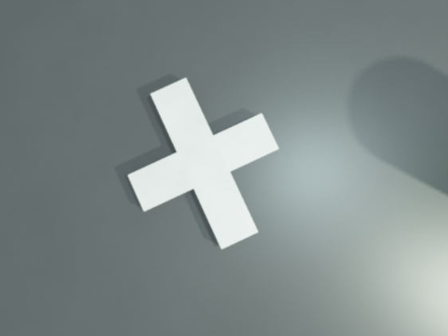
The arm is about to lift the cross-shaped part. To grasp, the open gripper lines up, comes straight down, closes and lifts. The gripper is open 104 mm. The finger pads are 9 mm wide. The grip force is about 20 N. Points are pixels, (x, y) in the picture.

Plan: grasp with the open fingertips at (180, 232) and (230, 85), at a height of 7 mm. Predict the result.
It's held firmly, and lifts cleanly.
